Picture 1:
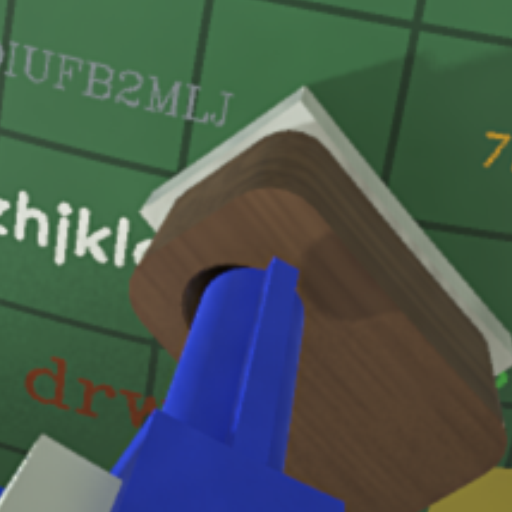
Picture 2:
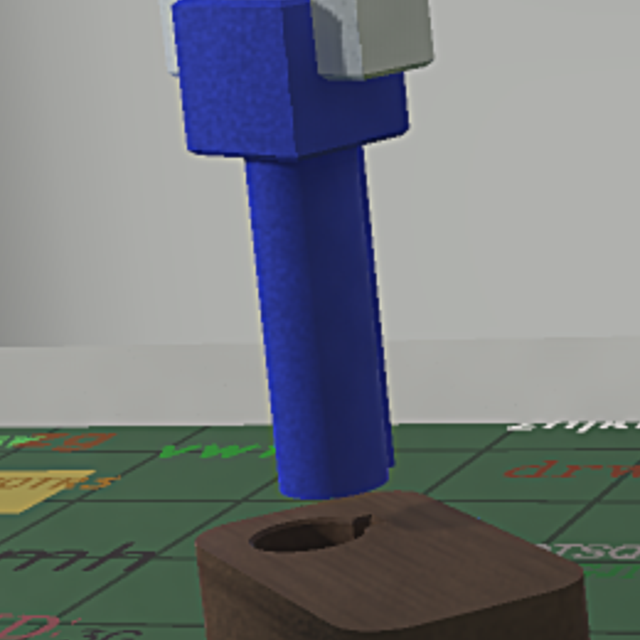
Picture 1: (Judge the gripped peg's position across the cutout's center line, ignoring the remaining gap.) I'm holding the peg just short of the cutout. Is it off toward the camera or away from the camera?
It's off toward the camera.
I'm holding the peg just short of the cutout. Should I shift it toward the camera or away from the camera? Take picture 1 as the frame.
I should shift it away from the camera.
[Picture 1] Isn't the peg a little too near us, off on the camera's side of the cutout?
Yes
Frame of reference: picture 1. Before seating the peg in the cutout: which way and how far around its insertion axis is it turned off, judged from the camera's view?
counterclockwise 21°
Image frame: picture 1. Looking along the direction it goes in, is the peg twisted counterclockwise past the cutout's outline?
Yes.
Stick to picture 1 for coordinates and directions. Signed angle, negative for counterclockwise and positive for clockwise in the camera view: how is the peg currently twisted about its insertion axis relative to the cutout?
-21°
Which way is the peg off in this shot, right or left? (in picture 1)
It's off to the right.
